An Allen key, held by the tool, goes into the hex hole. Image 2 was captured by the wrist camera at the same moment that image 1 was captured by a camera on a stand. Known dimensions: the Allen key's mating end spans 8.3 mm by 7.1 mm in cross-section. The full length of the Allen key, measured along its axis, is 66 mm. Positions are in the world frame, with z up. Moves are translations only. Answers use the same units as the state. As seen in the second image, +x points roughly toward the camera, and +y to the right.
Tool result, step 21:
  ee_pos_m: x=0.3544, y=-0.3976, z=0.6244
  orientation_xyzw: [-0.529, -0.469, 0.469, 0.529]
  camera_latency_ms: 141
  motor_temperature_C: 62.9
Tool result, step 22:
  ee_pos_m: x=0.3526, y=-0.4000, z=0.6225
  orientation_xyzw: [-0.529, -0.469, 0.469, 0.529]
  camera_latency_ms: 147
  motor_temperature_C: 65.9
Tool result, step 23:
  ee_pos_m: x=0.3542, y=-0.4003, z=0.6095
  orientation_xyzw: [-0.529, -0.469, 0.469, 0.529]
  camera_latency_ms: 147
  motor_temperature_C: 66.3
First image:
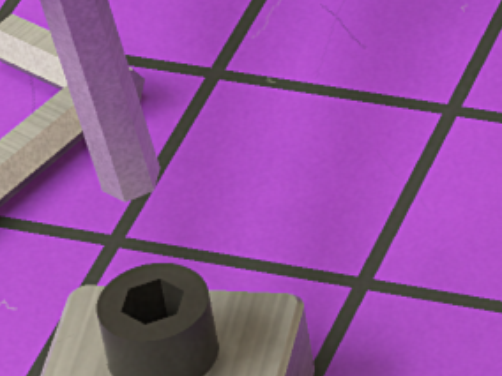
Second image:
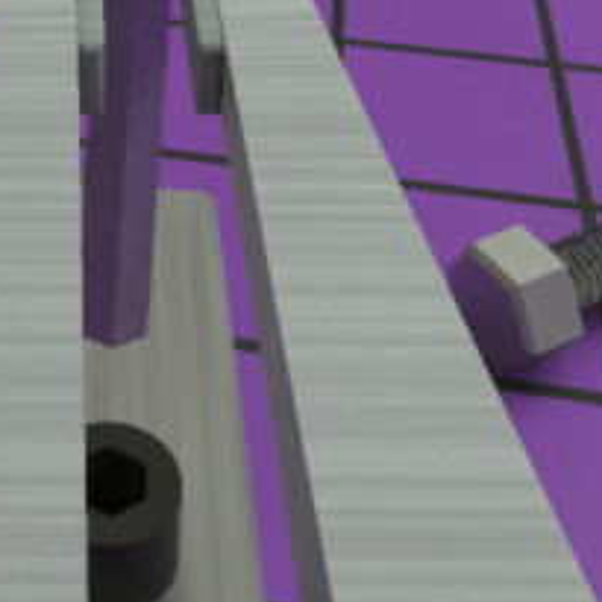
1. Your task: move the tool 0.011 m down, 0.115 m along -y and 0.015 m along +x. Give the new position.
x=0.3692, y=-0.5153, z=0.5985
